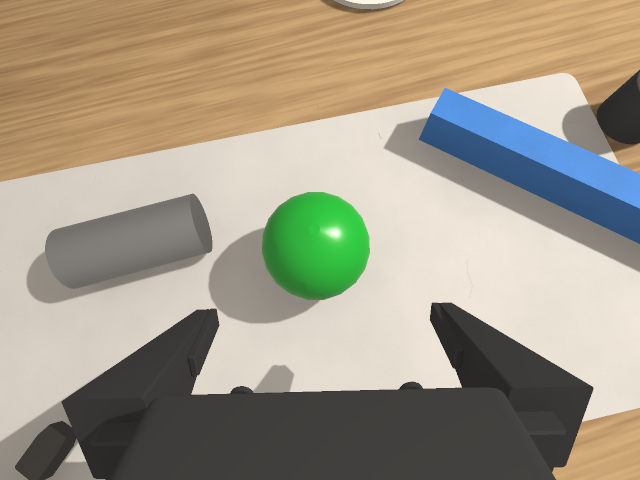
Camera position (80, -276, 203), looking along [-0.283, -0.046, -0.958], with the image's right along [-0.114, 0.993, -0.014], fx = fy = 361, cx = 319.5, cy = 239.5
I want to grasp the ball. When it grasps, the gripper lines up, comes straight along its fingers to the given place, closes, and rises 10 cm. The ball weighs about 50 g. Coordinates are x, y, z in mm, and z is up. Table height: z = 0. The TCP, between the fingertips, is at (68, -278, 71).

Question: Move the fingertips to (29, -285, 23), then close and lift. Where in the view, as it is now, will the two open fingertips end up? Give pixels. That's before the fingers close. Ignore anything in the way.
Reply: (246, 245) and (392, 241)

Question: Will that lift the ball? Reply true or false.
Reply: true

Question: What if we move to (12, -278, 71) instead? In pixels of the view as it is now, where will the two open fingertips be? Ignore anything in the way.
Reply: (245, 174) and (434, 169)

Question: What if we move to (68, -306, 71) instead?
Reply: (140, 307) and (350, 301)

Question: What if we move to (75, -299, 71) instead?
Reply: (156, 329) and (369, 323)

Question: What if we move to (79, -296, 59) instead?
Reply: (175, 343) and (372, 337)

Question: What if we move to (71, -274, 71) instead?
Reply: (228, 325) and (441, 319)

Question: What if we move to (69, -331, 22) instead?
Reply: (140, 314) and (293, 310)
